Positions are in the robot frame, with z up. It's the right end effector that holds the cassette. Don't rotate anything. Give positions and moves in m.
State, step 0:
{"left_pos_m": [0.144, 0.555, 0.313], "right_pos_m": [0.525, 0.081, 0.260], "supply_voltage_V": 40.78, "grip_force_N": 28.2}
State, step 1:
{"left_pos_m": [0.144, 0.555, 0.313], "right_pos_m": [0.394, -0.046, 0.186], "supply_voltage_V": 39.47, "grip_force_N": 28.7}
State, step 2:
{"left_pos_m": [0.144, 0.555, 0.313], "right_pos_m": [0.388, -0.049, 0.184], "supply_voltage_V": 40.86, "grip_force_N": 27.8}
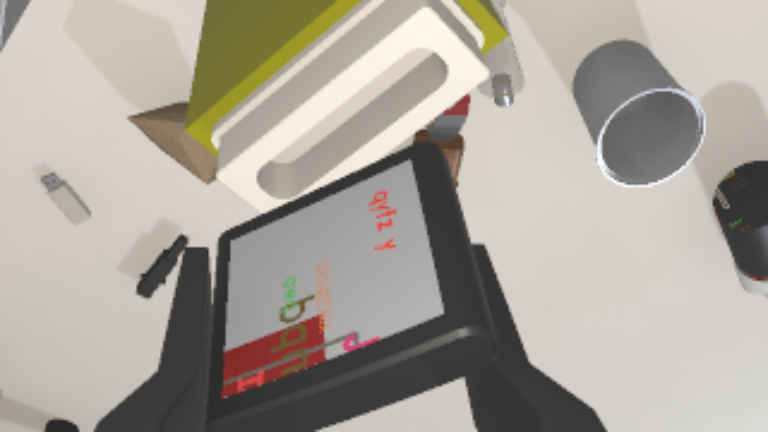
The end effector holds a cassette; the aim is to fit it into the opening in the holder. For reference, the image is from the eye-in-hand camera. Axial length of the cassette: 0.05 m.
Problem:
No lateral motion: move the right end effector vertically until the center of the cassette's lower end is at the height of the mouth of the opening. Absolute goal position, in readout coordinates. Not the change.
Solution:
[0.388, -0.049, 0.163]
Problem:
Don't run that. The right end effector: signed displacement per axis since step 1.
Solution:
[-0.006, -0.003, -0.002]
